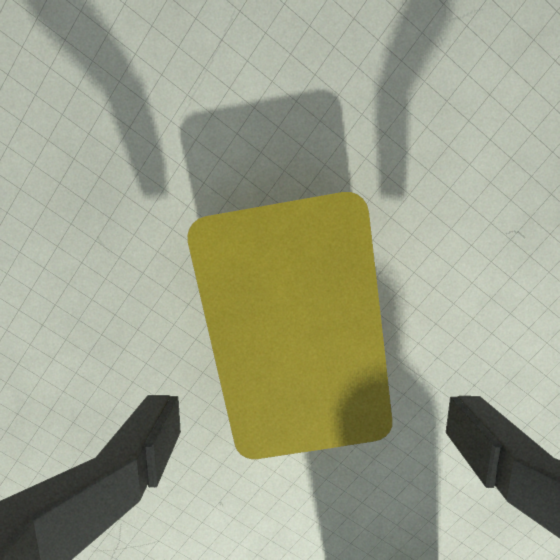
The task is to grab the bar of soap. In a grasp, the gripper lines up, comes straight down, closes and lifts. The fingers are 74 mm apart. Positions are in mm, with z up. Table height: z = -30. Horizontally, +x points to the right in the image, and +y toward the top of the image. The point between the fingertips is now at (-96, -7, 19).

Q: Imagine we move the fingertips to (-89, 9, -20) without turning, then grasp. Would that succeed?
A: No

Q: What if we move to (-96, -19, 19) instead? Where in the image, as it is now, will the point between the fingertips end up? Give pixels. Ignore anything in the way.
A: (312, 451)

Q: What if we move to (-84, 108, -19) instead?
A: (346, 15)

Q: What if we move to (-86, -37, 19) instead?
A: (345, 504)
